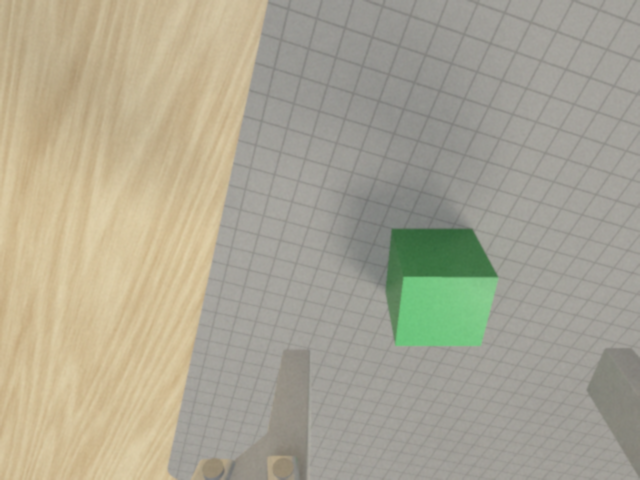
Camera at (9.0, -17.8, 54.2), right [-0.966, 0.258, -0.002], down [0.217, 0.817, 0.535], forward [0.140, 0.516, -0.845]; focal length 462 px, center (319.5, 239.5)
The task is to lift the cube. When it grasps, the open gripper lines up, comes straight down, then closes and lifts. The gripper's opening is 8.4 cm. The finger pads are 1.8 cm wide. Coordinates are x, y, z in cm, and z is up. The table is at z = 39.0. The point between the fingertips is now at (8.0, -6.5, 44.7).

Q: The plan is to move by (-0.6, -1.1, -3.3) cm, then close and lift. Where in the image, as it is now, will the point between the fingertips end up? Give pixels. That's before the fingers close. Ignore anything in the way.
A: (443, 273)

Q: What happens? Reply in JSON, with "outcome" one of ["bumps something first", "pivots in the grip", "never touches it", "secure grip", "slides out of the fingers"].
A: {"outcome": "secure grip"}

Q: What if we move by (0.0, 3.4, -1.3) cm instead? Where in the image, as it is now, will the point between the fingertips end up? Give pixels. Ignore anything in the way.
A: (454, 407)
